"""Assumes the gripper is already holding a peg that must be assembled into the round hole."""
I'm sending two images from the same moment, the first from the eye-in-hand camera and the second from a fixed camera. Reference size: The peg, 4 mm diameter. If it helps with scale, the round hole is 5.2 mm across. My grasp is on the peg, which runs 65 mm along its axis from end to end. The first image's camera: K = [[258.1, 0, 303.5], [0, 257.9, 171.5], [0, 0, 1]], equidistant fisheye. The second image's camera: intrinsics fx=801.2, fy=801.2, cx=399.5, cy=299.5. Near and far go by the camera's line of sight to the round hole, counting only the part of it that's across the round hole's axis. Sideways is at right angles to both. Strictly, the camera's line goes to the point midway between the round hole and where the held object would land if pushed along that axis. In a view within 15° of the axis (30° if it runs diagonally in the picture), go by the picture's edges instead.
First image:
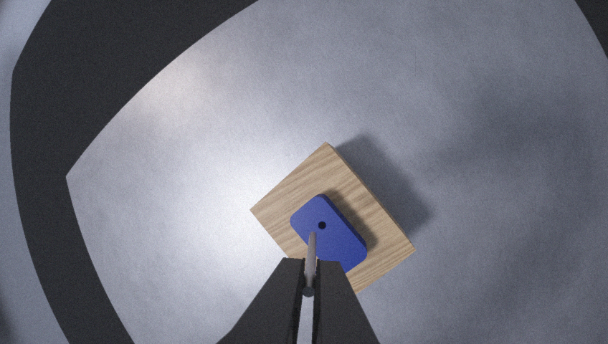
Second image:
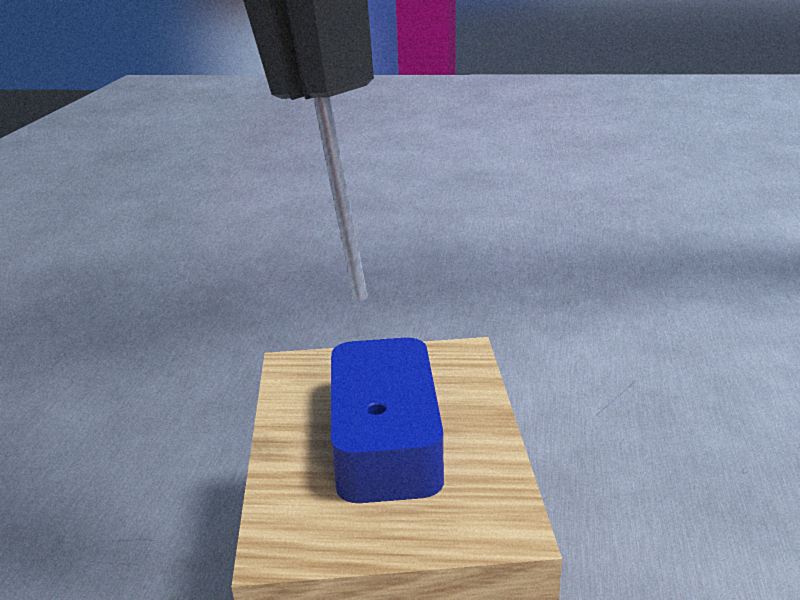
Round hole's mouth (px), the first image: [322, 225]
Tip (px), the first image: [313, 235]
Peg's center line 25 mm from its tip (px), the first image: [311, 250]
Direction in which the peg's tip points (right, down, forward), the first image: [0.05, -0.04, 1.00]
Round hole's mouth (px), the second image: [376, 408]
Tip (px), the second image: [360, 297]
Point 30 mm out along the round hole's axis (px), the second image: [370, 317]
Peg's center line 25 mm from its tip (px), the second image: [342, 206]
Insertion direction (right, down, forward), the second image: [0.04, 0.88, 0.47]
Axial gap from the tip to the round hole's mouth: 38 mm
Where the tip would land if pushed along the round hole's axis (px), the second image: [368, 414]
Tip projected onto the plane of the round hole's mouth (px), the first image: [322, 220]
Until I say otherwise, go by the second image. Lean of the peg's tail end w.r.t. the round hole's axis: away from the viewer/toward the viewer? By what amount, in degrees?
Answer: 6.3 deg away
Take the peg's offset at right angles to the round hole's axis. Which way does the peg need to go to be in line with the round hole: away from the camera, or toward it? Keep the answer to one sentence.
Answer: It needs to go away from the camera.
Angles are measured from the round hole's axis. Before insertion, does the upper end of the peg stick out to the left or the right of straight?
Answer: left
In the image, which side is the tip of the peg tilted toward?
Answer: Right
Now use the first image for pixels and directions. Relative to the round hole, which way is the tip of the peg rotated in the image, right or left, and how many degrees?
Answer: Left, 8.0 degrees
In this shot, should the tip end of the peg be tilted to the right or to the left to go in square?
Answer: It should be tilted to the right.
